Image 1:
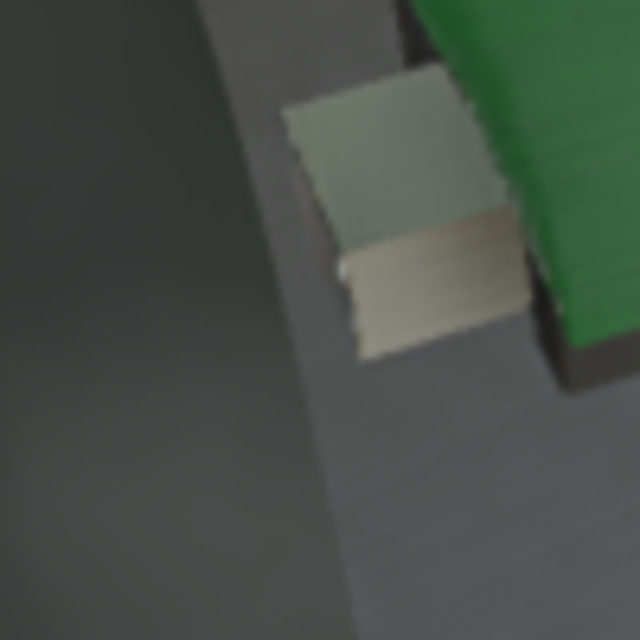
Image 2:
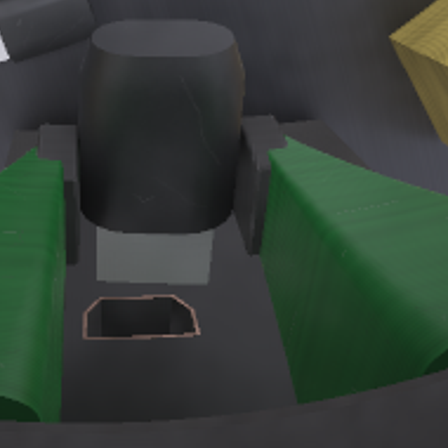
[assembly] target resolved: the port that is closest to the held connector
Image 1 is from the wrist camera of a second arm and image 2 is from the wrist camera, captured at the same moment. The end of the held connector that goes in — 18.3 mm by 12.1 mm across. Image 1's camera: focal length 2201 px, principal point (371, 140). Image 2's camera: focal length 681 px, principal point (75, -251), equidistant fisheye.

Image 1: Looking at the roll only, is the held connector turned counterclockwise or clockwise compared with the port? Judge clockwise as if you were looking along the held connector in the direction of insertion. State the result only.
clockwise

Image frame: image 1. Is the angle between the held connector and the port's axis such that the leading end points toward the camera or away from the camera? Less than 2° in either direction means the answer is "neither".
away

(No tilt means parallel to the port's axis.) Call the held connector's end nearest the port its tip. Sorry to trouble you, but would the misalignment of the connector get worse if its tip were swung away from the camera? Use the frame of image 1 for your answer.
Yes

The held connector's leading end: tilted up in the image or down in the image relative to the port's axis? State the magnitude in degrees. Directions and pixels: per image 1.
down, 7°

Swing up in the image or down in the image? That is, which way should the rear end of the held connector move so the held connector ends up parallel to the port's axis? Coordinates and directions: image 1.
down

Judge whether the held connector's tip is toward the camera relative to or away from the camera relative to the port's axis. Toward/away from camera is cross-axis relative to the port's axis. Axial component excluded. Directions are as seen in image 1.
toward

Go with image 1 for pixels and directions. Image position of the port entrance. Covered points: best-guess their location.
(142, 257)

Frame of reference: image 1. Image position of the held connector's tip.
(322, 245)

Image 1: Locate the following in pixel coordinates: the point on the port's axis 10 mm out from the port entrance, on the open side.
(277, 234)

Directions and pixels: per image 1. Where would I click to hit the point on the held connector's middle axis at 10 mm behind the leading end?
(453, 205)

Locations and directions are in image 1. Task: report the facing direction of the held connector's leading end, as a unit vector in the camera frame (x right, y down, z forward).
[-0.95, 0.29, -0.12]

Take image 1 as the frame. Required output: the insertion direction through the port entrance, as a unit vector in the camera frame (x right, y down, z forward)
[-0.96, 0.16, -0.21]

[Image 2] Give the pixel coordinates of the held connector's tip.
(153, 261)

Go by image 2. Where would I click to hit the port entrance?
(139, 316)

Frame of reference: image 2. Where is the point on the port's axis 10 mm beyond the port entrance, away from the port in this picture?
(141, 274)

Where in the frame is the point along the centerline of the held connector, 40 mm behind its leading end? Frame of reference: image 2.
(162, 67)

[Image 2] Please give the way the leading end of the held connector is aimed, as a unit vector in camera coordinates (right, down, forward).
[0.01, 1.00, -0.02]

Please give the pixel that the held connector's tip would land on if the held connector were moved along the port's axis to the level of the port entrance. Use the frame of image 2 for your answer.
(150, 316)

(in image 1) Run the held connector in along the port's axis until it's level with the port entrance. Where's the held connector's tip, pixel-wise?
(147, 276)
